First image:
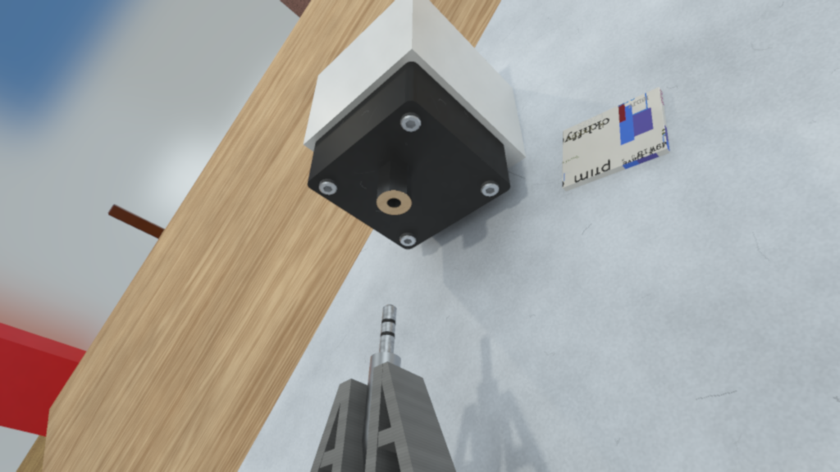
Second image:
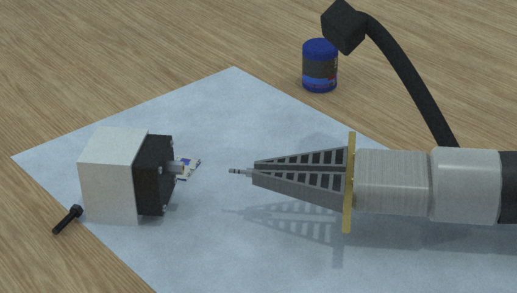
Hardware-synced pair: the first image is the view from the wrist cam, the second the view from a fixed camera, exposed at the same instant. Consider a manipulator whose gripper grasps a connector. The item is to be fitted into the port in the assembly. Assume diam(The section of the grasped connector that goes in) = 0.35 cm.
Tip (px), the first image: (389, 306)
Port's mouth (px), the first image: (394, 202)
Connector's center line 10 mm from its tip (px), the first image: (387, 343)
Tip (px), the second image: (229, 170)
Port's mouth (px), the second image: (183, 168)
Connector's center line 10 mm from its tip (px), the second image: (241, 171)
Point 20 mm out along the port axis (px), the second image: (208, 169)
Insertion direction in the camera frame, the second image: [-0.99, -0.06, 0.14]
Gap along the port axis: 36.5 mm
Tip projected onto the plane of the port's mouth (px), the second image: (183, 167)
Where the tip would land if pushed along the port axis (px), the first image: (394, 201)
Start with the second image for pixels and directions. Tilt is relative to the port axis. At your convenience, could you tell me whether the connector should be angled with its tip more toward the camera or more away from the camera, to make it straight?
Toward
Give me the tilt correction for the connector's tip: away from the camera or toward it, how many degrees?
Toward the camera, 2°
